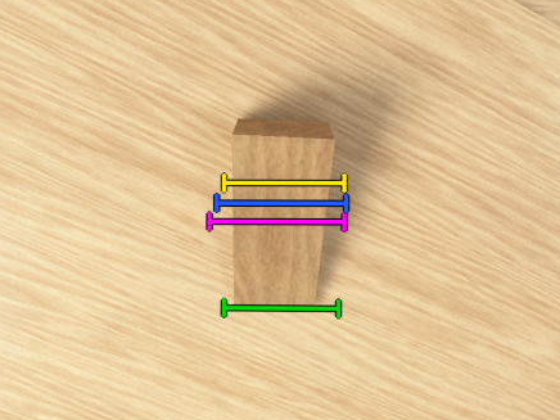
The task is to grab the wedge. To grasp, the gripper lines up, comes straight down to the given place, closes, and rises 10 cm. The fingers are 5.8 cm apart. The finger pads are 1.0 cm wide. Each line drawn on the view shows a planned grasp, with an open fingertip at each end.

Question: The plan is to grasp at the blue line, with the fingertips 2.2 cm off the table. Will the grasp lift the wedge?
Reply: Yes.
